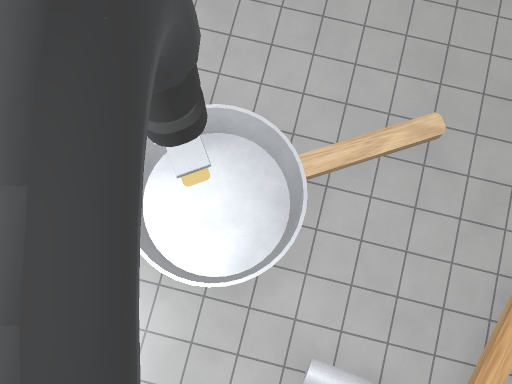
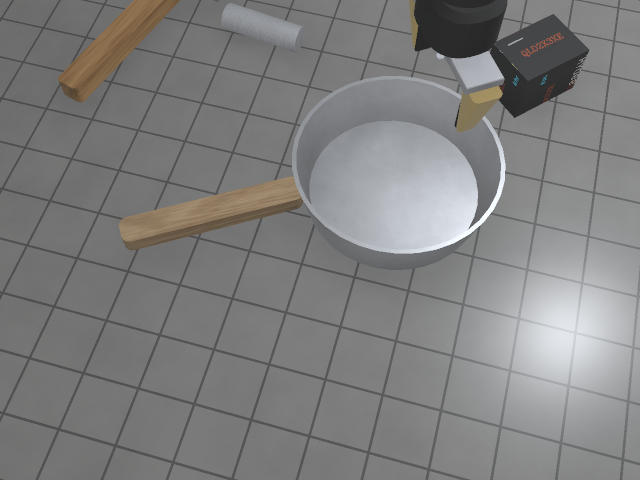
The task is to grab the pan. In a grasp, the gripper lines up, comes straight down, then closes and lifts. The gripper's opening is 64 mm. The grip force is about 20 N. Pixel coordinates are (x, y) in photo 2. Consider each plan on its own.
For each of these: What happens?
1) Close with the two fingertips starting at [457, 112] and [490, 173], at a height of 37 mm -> A finger hits the pan on the way in.
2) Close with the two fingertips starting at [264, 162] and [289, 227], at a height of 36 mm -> It swings in the fingers, since they grip too far from its center of mass.
